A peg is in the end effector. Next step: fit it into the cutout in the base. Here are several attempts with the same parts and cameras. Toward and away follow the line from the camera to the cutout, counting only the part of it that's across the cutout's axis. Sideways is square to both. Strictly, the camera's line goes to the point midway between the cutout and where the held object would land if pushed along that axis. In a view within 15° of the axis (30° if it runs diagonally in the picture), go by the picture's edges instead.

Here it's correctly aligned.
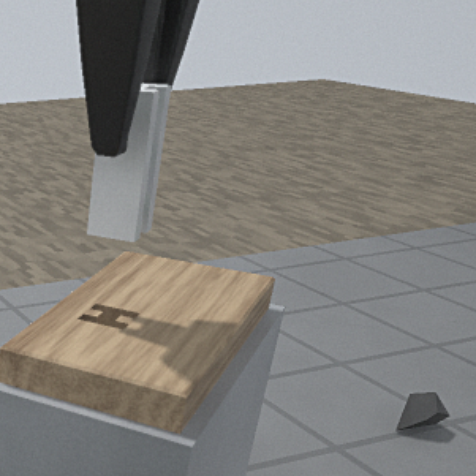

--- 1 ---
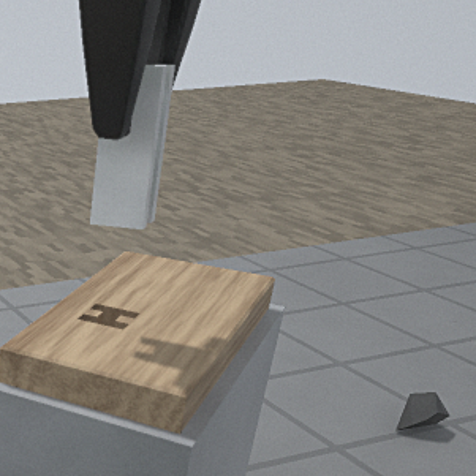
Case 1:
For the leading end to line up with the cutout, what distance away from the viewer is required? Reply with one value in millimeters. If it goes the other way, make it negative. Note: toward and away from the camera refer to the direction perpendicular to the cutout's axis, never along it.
9.8

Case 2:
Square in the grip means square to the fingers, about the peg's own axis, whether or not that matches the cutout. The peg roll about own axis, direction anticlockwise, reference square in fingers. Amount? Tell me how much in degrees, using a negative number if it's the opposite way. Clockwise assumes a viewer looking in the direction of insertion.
6

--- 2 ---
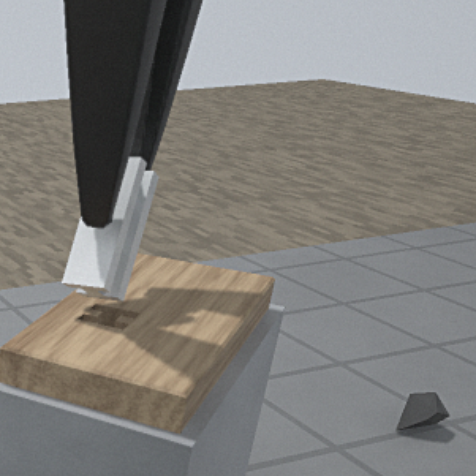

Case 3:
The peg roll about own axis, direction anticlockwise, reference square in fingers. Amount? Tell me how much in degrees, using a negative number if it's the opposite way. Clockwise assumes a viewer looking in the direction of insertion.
-15

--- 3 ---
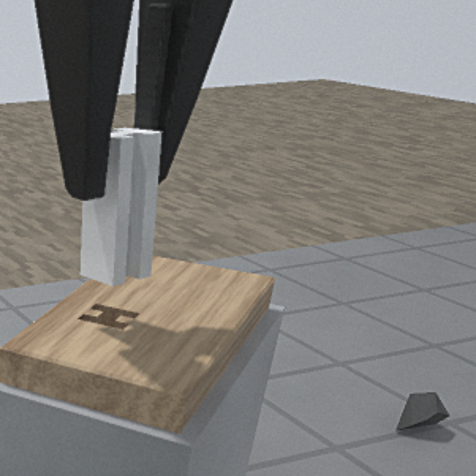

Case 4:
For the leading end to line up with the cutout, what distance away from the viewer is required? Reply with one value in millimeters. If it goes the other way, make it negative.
5.2

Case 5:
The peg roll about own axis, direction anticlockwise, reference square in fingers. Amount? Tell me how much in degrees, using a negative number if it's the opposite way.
-4

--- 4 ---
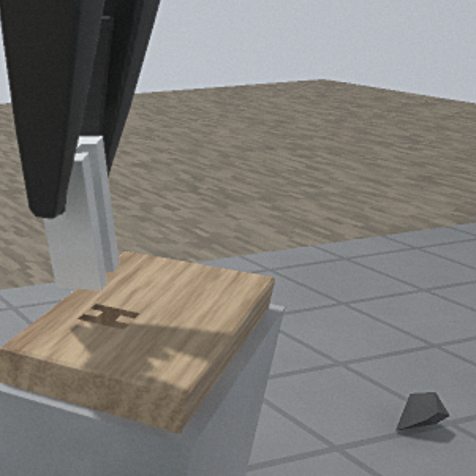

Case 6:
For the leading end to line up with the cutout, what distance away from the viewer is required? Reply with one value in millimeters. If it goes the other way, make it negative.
3.8

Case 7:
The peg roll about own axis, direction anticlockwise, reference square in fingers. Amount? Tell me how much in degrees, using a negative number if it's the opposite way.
-1

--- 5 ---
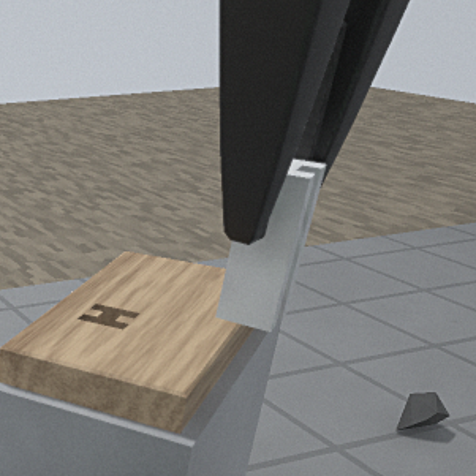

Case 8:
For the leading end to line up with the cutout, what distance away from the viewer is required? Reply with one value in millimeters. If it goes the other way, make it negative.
12.4

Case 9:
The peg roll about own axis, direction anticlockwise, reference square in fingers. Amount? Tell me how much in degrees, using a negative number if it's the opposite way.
8

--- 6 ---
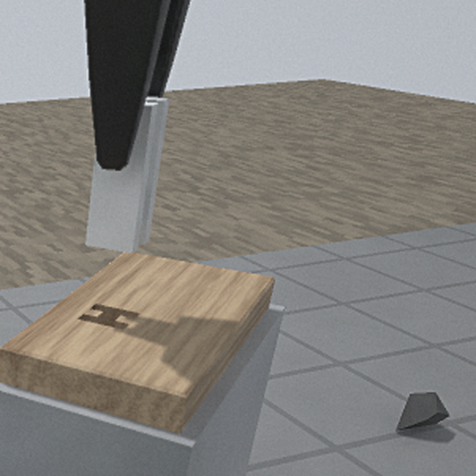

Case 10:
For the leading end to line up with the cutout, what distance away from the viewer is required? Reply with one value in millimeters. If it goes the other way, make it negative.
-0.1

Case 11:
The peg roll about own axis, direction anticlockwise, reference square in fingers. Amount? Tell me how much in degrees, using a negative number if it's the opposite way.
-8

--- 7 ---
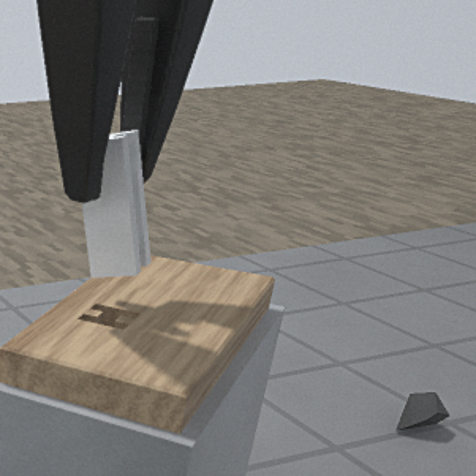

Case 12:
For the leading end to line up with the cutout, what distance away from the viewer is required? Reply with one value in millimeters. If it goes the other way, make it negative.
-5.8

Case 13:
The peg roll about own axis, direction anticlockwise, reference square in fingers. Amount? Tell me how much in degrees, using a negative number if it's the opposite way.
15
